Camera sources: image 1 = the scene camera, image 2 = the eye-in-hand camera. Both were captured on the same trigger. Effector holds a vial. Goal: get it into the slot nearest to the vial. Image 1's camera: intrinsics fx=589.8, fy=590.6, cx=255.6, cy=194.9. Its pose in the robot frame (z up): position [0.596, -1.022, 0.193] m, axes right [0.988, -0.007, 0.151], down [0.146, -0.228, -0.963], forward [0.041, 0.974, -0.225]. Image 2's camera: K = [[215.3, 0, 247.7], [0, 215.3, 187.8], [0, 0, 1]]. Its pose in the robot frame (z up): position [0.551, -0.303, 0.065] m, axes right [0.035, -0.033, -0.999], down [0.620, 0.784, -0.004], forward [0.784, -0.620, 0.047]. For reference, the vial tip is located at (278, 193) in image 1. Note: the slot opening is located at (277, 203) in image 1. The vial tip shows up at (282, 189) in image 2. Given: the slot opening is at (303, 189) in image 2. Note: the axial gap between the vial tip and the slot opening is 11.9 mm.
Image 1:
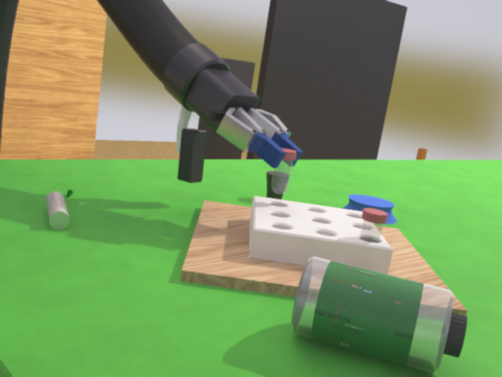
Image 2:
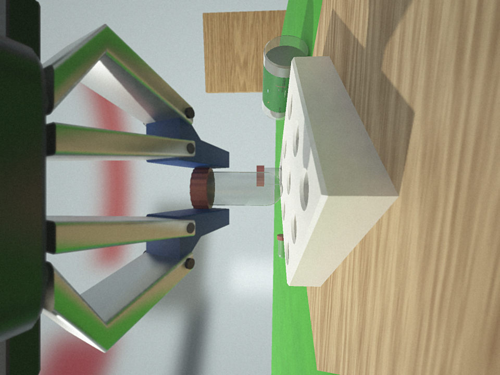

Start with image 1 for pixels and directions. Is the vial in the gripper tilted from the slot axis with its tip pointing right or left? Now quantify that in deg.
0°
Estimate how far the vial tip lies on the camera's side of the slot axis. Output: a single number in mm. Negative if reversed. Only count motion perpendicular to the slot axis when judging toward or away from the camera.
-0.3
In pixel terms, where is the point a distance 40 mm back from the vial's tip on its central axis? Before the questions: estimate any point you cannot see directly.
(284, 158)
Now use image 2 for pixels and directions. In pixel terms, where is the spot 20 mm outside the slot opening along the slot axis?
(268, 189)
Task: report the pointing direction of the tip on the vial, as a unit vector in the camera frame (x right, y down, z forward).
[1.00, 0.01, -0.04]
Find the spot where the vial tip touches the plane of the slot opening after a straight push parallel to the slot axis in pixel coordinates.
(303, 189)
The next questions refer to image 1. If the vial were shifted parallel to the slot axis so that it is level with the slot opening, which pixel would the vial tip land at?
(277, 203)
